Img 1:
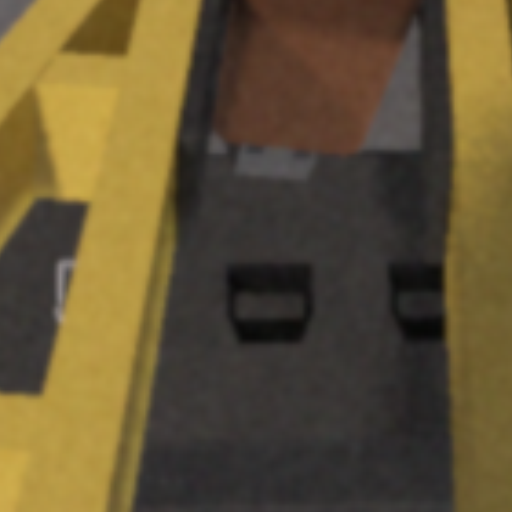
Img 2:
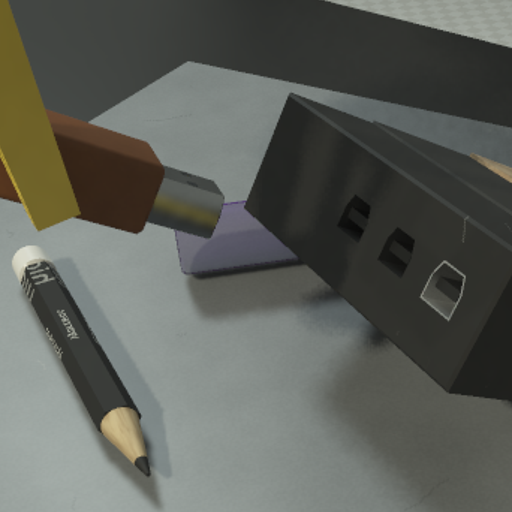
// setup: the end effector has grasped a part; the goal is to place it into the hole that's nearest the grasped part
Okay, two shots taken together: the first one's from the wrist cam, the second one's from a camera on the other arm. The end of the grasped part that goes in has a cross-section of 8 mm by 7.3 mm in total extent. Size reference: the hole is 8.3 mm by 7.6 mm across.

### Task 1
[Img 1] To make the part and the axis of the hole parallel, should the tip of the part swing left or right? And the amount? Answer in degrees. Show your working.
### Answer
Tip at (273, 132)
20 mm back along its center line: (304, 29)
If it were straight, that would be at (270, 28)
The difference has a component of 34.2 px right
At about 14.44 px/mm, that's 34.2 / 14.44 = 2.4 mm
Its tail end leans asin(2.4 / 20) = 7° that way, so its tip points left
=> right, 7°
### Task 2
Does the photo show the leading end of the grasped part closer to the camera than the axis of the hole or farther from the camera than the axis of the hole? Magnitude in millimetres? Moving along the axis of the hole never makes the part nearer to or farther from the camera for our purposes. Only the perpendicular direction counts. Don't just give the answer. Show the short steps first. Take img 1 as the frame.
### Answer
Img 1: tip at (273, 132), hole at (269, 303)
Img 2: tip at (211, 208), hole at (397, 251)
Let g be the gap along the axis, d the offset away from img 1's camera, and s the offset to the right in img 1
s ≈ 0.8 mm
In img 1 it looks 12.7 mm out along the axis: 0.28 g + 0.96 d - 0.01 s = 12.7
In img 2 it looks 31.5 mm out along the axis: 0.73 g + 0.18 d + 0.66 s = 31.5
Solving: g = 42.2 mm, d = 0.9 mm
=> farther, 0.9 mm
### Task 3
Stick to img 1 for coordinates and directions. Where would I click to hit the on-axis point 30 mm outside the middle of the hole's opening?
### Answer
(265, 197)
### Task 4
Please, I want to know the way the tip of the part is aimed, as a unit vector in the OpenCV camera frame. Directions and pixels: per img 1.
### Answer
[-0.10, 0.53, 0.84]
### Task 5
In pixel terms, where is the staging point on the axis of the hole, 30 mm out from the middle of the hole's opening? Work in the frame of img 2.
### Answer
(274, 219)
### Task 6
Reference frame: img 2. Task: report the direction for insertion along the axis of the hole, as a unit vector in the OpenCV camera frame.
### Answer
[0.76, 0.04, 0.65]
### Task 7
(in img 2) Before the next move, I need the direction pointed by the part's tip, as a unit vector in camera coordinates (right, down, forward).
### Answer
[0.81, 0.11, 0.57]
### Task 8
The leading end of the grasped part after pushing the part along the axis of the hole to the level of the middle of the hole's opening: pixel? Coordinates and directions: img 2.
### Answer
(393, 254)
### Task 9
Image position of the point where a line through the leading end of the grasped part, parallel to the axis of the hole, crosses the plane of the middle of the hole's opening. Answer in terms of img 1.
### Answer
(277, 292)
